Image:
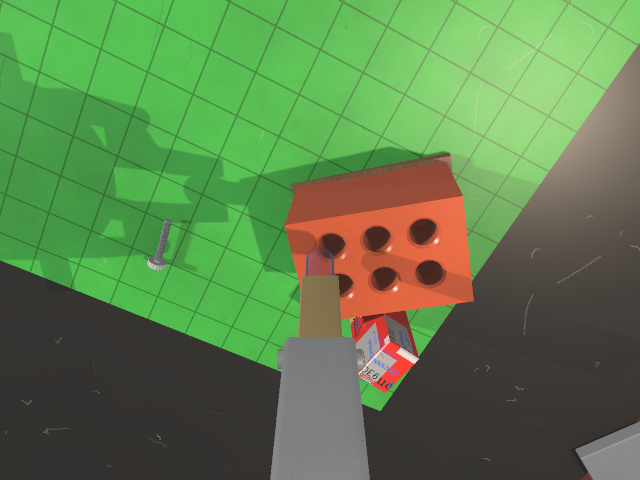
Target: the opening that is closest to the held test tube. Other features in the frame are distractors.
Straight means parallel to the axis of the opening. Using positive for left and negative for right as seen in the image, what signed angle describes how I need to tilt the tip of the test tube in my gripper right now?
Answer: -4°
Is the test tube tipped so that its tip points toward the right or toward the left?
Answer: Its tip points toward the left.
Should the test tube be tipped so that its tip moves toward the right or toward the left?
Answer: Its tip should move toward the right.
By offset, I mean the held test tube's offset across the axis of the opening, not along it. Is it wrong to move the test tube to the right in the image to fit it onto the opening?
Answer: No
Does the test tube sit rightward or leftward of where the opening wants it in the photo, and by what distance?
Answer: Leftward, 4.3 mm
